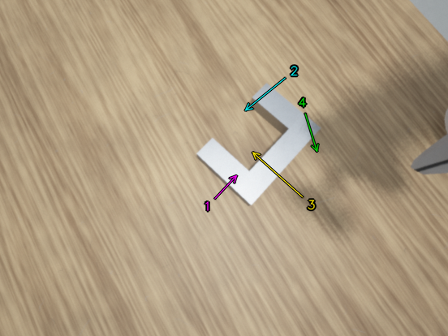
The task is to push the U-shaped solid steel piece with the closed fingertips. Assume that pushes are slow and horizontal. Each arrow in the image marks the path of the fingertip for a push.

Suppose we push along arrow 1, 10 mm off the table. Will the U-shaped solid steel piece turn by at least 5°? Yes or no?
No
